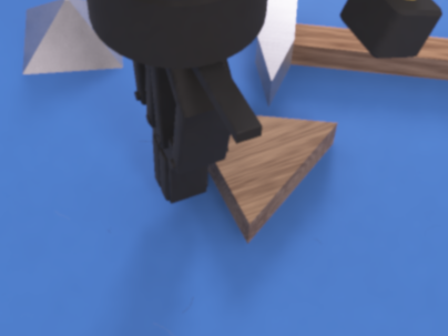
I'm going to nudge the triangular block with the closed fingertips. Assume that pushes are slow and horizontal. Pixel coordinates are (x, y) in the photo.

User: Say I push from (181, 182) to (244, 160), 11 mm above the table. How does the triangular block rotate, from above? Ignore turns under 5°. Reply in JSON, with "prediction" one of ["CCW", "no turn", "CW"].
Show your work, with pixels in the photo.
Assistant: In the photo, it goes mostly right.
The center of mass is at (256, 159).
The push's line passes through the center of mass.
Pushing right, through the center of mass, slides it with almost no turn.
Answer: {"prediction": "no turn"}
